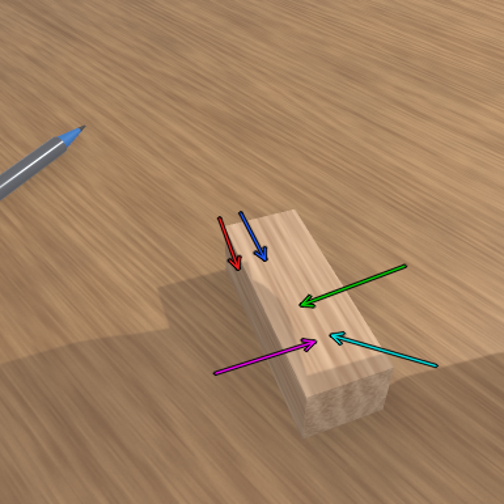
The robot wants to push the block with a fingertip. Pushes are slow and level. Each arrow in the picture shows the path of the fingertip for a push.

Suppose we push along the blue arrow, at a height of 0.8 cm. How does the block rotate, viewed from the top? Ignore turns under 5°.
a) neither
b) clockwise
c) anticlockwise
a
